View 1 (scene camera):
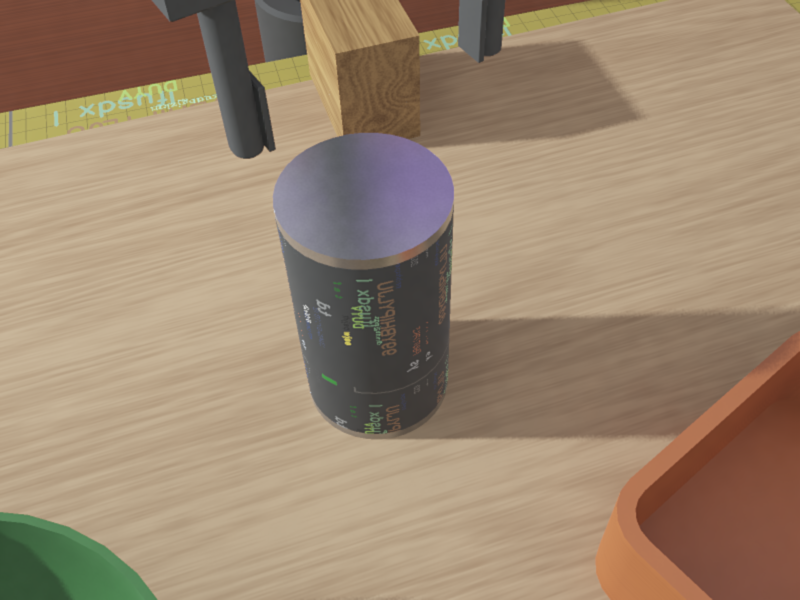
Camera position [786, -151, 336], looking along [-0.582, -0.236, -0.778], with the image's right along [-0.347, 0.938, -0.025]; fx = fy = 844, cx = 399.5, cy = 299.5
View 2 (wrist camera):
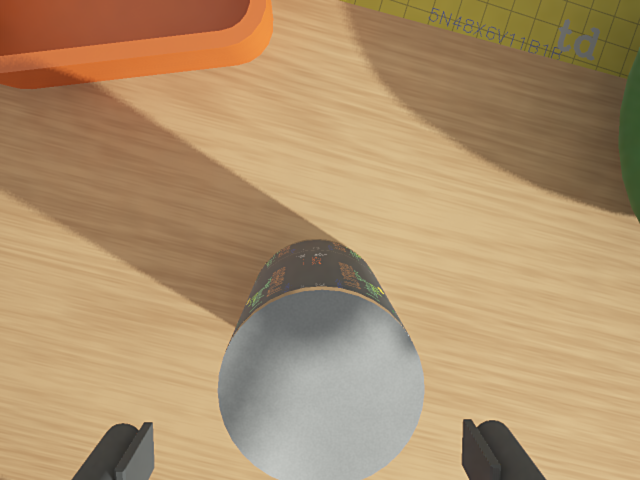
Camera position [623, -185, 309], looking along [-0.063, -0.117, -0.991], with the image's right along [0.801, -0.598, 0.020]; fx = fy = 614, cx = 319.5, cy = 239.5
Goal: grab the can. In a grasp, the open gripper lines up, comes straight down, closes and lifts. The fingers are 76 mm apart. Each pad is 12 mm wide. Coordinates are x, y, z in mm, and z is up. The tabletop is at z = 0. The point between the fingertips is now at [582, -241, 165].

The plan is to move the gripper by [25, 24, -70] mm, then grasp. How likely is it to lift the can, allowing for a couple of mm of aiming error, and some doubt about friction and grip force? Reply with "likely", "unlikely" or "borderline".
unlikely

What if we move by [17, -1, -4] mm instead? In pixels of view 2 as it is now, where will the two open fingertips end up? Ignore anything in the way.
[215, 400] and [516, 398]

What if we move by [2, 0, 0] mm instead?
[162, 438] and [469, 435]

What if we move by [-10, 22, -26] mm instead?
[99, 363] and [366, 361]

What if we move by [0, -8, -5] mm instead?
[179, 459] and [474, 456]

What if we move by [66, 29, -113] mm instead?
[301, 174] and [482, 174]

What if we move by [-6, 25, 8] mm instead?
[55, 394] and [385, 391]

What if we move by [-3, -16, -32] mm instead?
[207, 441] and [458, 439]
